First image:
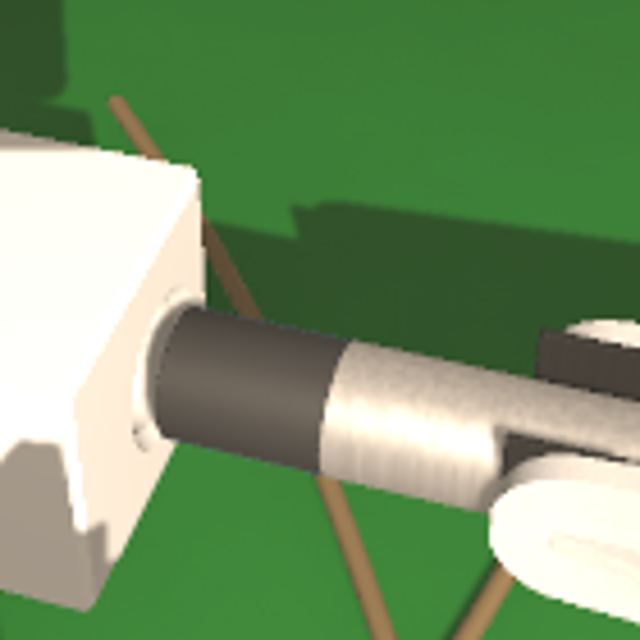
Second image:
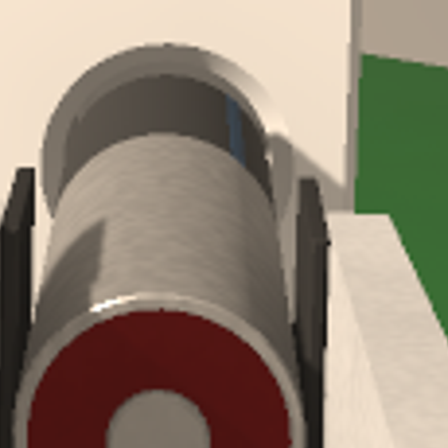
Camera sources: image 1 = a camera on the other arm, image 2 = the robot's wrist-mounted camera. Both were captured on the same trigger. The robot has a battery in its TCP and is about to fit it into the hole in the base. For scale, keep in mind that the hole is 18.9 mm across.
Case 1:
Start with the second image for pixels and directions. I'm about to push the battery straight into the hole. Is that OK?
Yes. It's lined up and straight, so slide it straight in.
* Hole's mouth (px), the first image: (163, 368)
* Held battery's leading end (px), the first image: (177, 371)
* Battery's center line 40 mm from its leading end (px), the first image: (466, 436)
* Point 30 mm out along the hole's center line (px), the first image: (377, 416)
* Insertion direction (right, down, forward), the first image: [-0.96, -0.20, 0.20]
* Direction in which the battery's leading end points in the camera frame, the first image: [-0.96, -0.20, 0.20]
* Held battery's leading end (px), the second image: (166, 174)
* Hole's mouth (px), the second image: (166, 168)
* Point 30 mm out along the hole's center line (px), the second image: (163, 265)
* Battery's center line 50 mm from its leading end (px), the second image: (161, 358)
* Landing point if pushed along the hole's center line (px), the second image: (166, 168)
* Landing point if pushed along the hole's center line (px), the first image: (163, 368)
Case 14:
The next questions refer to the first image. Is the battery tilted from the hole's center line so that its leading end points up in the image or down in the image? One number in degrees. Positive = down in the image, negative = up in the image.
0.0
